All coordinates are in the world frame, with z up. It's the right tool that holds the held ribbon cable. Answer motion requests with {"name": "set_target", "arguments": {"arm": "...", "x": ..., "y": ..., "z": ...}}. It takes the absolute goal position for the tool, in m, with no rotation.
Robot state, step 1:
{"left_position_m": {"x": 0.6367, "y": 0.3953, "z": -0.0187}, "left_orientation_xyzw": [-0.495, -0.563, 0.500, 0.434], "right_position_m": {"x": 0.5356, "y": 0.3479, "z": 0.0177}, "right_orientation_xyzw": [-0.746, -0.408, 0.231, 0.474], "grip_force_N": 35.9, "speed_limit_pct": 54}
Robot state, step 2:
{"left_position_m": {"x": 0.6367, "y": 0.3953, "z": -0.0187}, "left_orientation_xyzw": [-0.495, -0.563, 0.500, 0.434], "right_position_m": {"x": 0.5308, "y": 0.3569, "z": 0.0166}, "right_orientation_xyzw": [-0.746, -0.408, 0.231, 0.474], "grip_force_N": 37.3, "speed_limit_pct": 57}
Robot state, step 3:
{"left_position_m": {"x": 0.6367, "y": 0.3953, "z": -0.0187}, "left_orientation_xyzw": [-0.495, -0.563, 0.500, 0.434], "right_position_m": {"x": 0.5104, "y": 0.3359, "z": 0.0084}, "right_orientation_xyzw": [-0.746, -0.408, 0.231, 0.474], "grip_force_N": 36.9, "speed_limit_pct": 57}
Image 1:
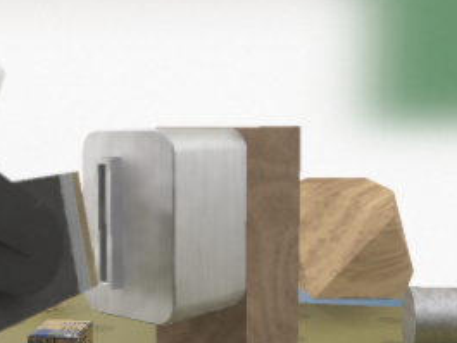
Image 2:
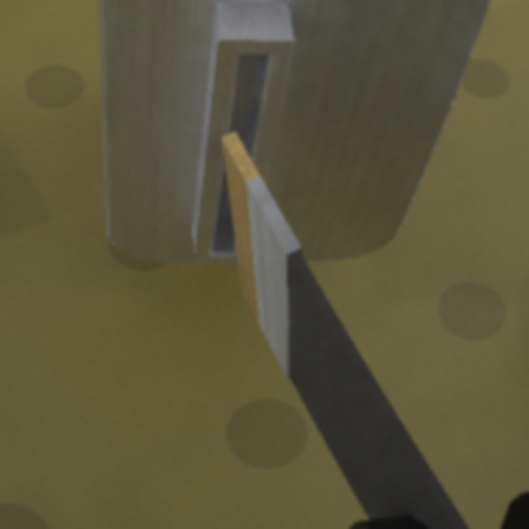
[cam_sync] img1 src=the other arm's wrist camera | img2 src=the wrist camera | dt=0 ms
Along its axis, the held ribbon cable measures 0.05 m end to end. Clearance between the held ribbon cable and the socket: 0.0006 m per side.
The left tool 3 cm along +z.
{"name": "set_target", "arguments": {"arm": "left", "x": 0.6367, "y": 0.3953, "z": 0.0113}}
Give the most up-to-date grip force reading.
36.9 N
